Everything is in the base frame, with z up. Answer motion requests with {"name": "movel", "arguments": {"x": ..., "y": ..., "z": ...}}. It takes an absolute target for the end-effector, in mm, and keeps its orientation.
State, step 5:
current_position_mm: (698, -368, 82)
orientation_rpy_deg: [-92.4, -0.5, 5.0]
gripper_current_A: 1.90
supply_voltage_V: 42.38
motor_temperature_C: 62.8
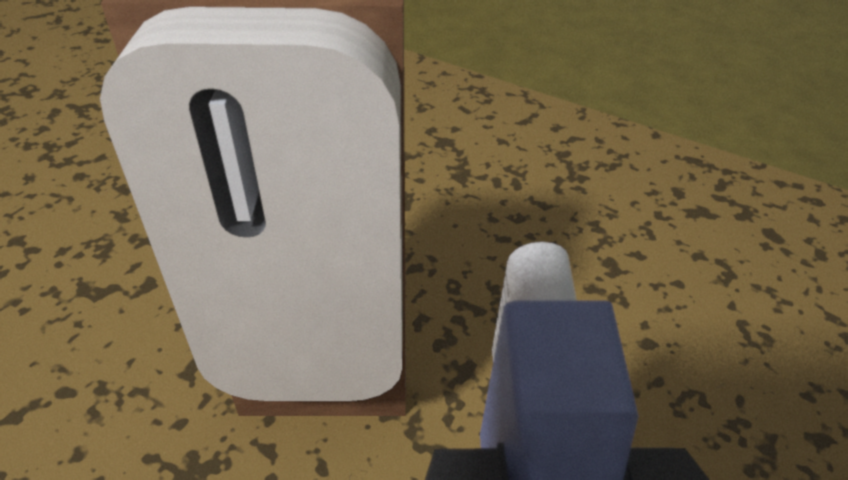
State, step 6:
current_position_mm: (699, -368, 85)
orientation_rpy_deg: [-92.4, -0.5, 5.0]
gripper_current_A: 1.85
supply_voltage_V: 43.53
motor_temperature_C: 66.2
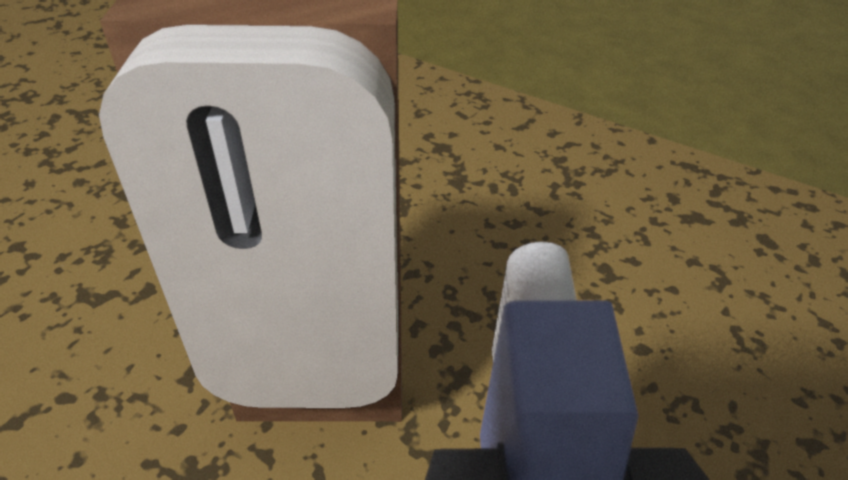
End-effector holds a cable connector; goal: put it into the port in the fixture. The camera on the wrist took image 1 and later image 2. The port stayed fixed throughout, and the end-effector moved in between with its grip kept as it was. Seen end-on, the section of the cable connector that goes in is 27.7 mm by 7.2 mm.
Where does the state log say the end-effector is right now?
(699, -368, 85)

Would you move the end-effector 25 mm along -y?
{"name": "movel", "arguments": {"x": 699, "y": -393, "z": 85}}
